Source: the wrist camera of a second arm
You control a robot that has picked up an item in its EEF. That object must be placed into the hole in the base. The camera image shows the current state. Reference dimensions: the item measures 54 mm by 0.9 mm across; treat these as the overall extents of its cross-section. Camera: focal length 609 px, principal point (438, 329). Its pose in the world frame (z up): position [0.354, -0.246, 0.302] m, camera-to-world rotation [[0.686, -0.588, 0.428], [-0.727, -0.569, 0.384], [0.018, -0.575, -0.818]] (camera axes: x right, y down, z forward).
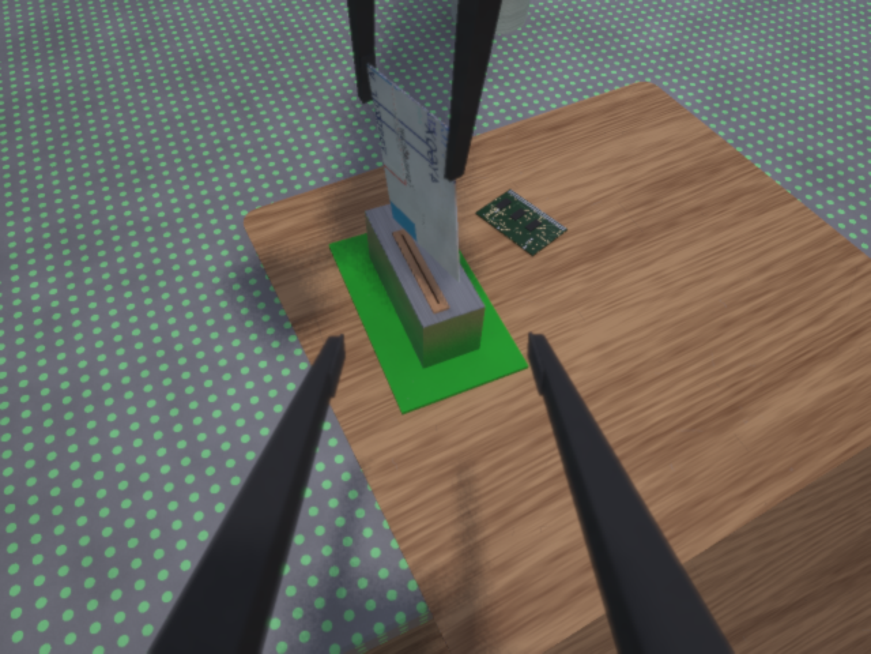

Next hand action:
Swing the item's back end 4 degrees right, pivoting on its tip. Twist it 14 degrees clockwise, as seen from its back end. Shift the item 3 mm left and 18 mm to the far side. Then guide it straight in.
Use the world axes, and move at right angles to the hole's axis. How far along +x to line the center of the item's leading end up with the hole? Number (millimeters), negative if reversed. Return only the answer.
+11
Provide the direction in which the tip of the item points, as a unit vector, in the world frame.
[0.07, -0.04, -1.00]
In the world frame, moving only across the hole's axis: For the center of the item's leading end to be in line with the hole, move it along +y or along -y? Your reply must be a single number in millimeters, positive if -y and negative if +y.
-15
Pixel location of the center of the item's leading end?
(425, 248)
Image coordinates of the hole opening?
(419, 267)
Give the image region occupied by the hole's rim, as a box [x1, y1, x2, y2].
[401, 235, 439, 302]
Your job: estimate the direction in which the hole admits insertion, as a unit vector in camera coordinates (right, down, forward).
[-0.02, 0.57, 0.82]
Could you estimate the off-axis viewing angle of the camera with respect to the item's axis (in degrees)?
41 degrees
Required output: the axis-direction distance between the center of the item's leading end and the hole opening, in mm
35 mm
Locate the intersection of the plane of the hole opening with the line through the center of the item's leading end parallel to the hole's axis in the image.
(425, 293)
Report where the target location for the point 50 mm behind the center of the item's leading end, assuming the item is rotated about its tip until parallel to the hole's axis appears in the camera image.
(425, 167)
